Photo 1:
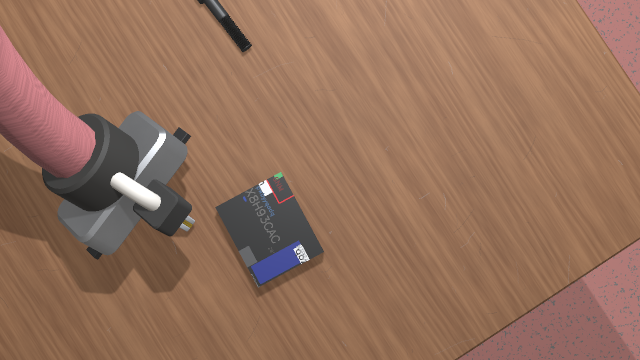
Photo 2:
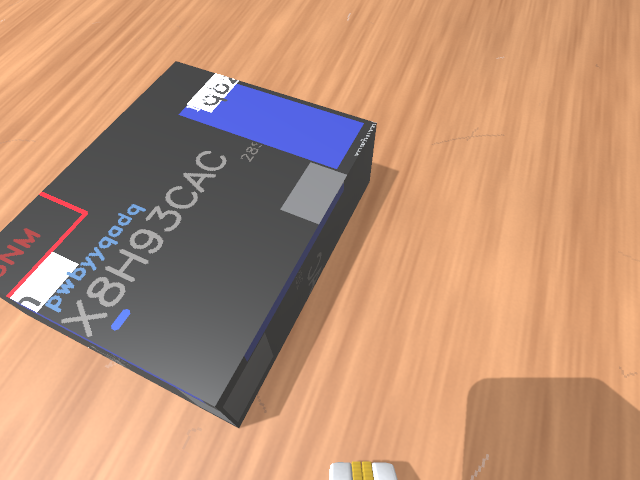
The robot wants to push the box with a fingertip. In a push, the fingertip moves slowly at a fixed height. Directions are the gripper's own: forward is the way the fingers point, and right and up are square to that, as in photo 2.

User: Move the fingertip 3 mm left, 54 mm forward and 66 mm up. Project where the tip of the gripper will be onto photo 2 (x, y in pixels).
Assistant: (340, 153)

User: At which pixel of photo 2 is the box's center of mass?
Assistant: (202, 218)

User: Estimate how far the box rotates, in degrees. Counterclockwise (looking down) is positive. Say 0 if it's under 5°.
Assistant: 15
